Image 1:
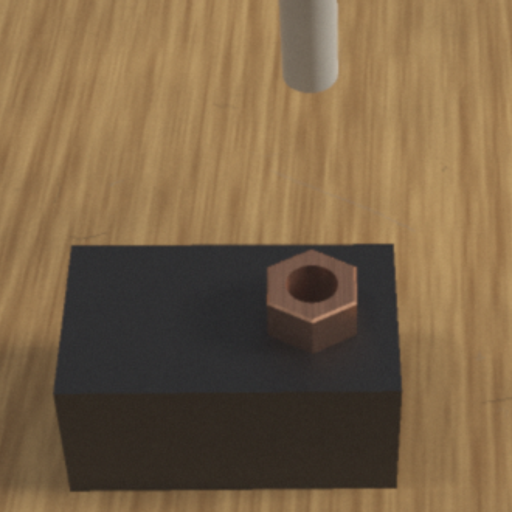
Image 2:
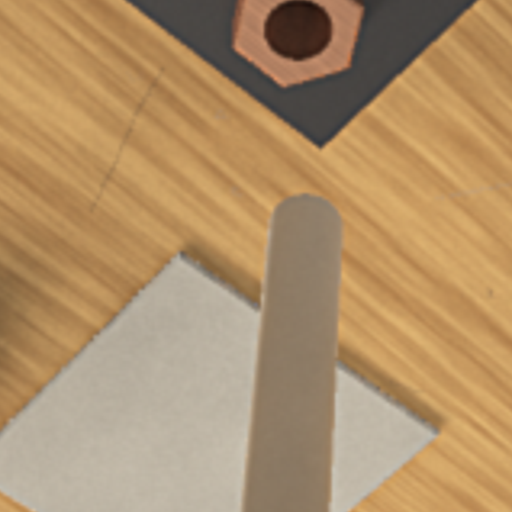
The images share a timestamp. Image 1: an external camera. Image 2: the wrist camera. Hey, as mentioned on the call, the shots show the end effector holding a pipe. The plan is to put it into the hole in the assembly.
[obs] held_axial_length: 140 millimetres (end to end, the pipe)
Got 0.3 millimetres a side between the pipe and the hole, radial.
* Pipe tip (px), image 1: [310, 73]
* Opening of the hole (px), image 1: [311, 284]
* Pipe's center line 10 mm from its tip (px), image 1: [308, 22]
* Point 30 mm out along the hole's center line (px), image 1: [311, 148]
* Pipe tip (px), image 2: [305, 226]
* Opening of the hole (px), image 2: [298, 29]
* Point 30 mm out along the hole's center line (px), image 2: [302, 156]
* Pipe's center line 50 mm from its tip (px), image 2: [286, 492]
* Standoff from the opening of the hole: 44.9 mm
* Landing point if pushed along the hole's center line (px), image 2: [298, 28]
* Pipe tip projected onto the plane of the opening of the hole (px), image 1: [310, 284]
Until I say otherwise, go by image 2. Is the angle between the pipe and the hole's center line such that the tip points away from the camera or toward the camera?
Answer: Away
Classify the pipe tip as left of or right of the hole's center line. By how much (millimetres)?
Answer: 0.0 mm
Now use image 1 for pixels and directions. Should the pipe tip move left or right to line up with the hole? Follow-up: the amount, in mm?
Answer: Right, 0.2 mm
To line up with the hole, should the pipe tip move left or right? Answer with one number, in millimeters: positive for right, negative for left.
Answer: 0.2
